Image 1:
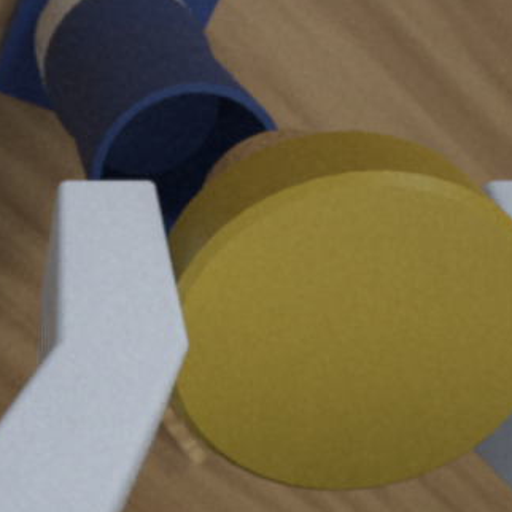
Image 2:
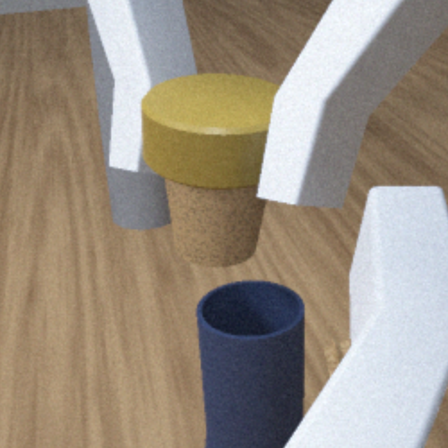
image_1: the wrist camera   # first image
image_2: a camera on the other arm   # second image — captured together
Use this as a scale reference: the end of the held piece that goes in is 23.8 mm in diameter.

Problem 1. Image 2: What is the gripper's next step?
Tilt the held piece's back end 4° left and 4° away from the camera, pivoting on its tip. Shift the held piece 7.6 mm right and 2.9 mm toward the camera. Then slide it straight in.
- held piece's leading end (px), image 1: (279, 205)
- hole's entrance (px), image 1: (187, 177)
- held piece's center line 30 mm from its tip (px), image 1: (335, 317)
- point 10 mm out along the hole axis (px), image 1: (202, 203)
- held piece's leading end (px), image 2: (215, 244)
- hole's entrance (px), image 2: (250, 308)
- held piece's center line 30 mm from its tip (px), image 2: (218, 127)
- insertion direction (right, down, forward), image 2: [0.06, 0.85, 0.52]
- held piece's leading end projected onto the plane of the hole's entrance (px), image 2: (219, 303)
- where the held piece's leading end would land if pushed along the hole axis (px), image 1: (245, 161)
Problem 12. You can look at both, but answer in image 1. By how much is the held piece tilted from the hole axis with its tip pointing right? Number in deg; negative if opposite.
6
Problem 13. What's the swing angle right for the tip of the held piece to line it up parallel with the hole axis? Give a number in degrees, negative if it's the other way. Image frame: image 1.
-6
